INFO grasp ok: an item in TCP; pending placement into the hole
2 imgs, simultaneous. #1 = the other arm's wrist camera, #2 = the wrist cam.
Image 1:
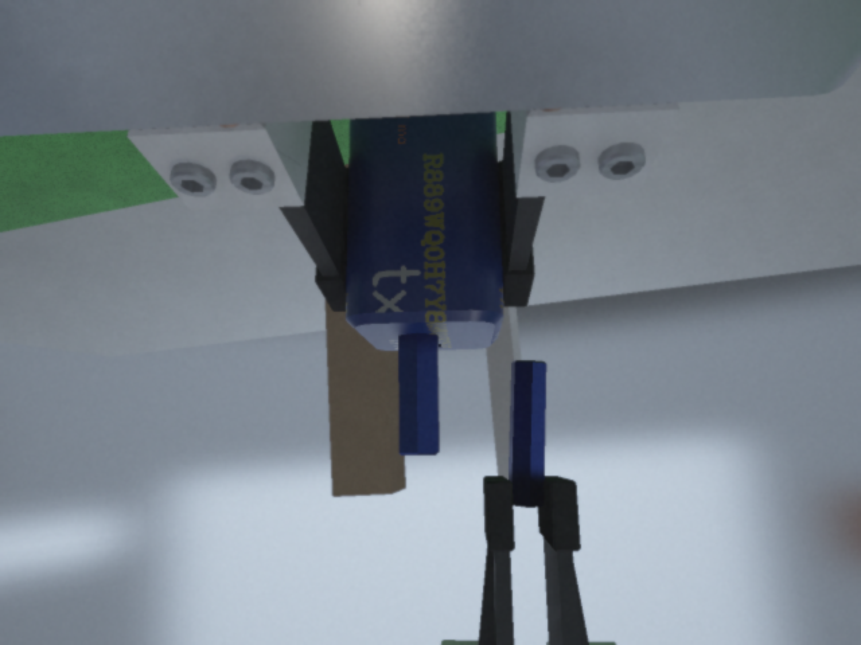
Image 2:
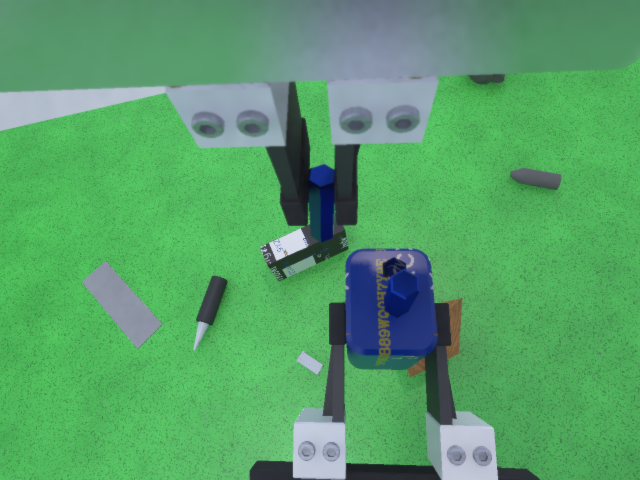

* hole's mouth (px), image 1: [423, 345]
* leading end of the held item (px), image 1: [528, 361]
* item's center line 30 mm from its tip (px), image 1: [525, 486]
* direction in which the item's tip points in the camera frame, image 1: [0.05, -0.99, 0.13]
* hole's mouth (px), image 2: [394, 269]
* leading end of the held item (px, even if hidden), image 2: [322, 232]
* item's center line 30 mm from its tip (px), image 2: [322, 184]
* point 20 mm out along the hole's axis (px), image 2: [401, 248]
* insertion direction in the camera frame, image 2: [0.07, 0.39, 0.92]
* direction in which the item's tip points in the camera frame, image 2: [0.01, 0.45, 0.89]
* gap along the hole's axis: 2.2 mm
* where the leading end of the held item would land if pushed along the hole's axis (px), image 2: [322, 234]
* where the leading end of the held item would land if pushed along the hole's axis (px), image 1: [528, 352]
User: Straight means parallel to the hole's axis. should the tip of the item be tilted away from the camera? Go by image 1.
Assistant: yes
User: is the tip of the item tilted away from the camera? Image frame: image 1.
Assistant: no
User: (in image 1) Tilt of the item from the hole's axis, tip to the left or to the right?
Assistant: right
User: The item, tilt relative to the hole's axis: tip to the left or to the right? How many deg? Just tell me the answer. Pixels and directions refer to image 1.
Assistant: right, 4 degrees
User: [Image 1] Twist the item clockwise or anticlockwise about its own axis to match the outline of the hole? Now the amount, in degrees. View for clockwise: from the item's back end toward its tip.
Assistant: anticlockwise, 6 degrees
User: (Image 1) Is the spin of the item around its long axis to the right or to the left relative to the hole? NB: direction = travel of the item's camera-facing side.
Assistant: right
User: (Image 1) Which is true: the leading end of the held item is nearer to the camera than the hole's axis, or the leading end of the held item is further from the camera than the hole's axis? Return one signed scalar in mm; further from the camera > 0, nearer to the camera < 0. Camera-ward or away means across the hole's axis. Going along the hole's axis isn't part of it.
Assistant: +13.9
